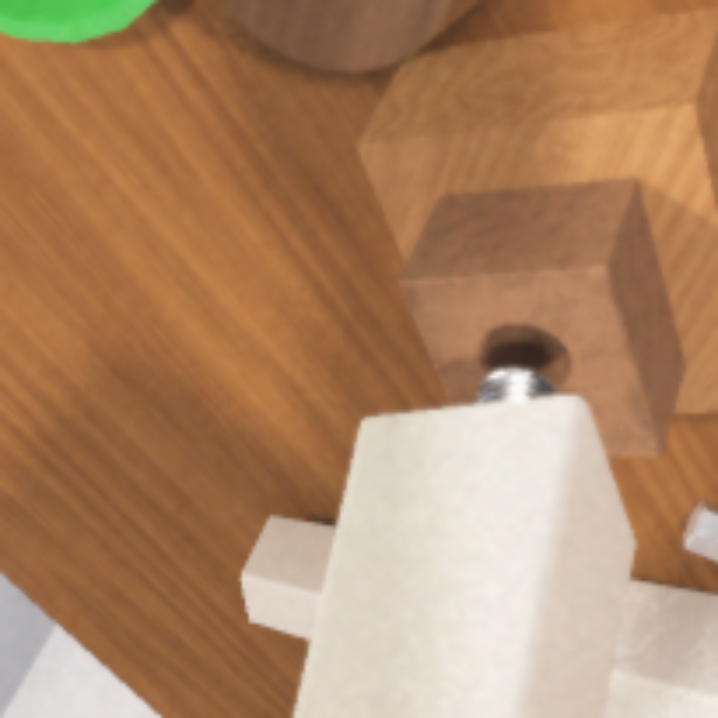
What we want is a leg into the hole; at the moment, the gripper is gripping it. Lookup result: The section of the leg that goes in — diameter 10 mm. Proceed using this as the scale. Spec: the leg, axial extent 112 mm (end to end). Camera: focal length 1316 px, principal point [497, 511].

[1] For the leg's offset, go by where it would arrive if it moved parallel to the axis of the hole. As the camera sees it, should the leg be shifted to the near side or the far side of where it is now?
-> the far side
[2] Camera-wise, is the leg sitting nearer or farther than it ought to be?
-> nearer
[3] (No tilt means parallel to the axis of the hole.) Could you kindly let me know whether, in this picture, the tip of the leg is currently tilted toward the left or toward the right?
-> The tip is tilted toward the left.
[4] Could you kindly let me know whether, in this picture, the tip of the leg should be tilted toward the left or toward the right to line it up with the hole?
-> The tip should be tilted toward the right.
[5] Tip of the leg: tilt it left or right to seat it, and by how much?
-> Right by 6°
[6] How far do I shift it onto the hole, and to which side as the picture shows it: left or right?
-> 0.8 mm to the left
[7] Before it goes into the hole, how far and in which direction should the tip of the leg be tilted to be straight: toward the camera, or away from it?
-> 2° toward the camera
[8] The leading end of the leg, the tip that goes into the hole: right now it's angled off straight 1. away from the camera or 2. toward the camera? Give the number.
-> 1
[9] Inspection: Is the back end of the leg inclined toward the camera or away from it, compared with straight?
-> The back end is inclined 2° toward the camera.
